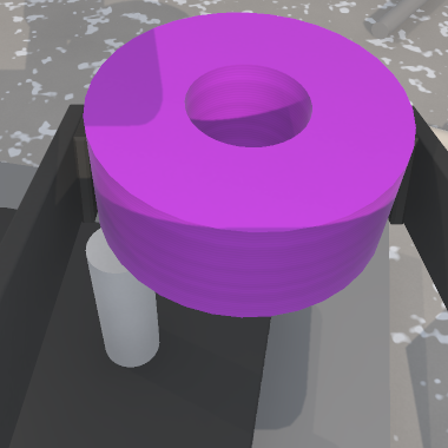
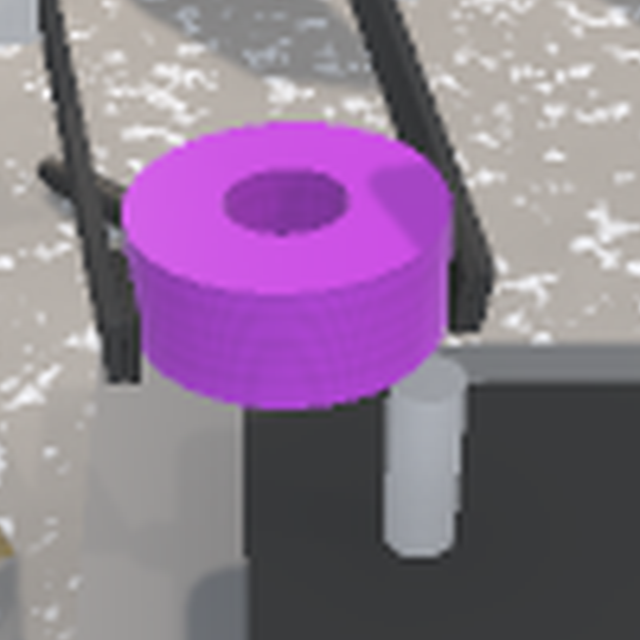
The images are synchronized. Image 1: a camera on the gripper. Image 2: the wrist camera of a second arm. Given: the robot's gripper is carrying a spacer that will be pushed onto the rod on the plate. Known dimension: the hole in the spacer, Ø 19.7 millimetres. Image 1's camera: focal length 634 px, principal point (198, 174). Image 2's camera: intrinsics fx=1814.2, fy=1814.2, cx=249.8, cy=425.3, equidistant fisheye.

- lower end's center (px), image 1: (239, 193)
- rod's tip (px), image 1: (118, 247)
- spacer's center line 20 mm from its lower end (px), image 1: (247, 108)
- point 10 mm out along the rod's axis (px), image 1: (113, 213)
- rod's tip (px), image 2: (427, 378)
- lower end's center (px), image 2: (290, 313)
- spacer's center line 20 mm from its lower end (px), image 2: (286, 206)
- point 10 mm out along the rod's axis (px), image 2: (430, 330)
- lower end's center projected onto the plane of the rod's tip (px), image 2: (290, 394)
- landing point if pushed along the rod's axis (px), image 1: (236, 252)
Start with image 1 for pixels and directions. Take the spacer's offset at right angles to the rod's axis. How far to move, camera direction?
2.7 mm away from the camera.
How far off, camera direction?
2.7 mm too close to the camera.
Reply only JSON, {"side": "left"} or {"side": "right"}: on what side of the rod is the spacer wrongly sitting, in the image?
{"side": "right"}
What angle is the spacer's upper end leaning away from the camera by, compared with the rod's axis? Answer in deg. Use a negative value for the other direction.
-2.4
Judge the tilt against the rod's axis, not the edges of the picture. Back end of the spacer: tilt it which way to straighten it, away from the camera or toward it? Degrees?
Away from the camera, 2.4°
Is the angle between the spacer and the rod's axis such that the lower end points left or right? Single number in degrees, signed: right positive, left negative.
-1.0
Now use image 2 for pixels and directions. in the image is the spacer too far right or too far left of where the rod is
too far left
